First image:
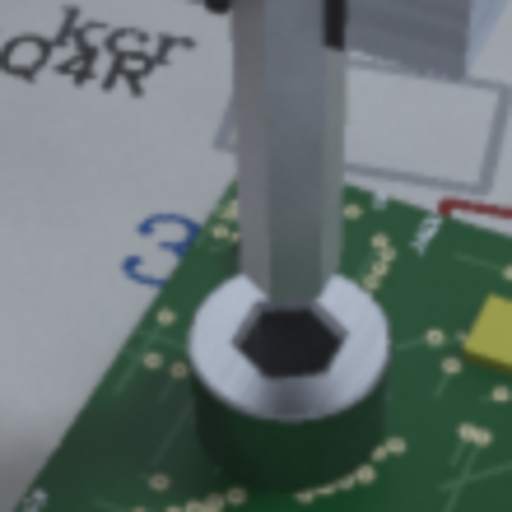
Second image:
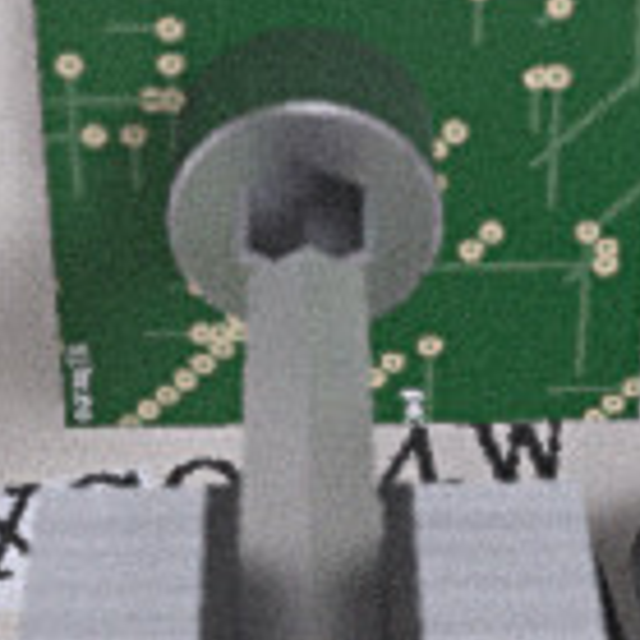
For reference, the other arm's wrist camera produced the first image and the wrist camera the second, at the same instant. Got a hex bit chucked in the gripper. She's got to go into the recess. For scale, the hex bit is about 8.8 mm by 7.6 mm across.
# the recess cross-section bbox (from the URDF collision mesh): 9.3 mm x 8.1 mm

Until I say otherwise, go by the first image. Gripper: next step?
It's lined up and straight, so guide it straight in.

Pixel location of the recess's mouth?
x=290, y=337

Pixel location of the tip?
x=290, y=271

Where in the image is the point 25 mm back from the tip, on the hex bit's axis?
x=290, y=38

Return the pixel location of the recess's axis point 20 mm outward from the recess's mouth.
x=290, y=176

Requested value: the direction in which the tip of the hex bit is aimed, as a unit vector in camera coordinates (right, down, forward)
[-0.04, 0.58, 0.82]

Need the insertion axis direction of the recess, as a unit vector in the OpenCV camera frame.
[-0.04, 0.58, 0.82]

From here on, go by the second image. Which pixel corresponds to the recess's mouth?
x=305, y=226

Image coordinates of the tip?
x=306, y=298

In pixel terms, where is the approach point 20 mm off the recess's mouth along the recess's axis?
x=307, y=399

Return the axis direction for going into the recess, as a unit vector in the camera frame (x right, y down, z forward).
[0.00, -0.47, 0.88]

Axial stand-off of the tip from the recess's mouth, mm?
8.8 mm

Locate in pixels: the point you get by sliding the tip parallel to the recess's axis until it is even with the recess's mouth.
x=306, y=226

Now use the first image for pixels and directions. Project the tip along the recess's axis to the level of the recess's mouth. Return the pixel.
x=290, y=337
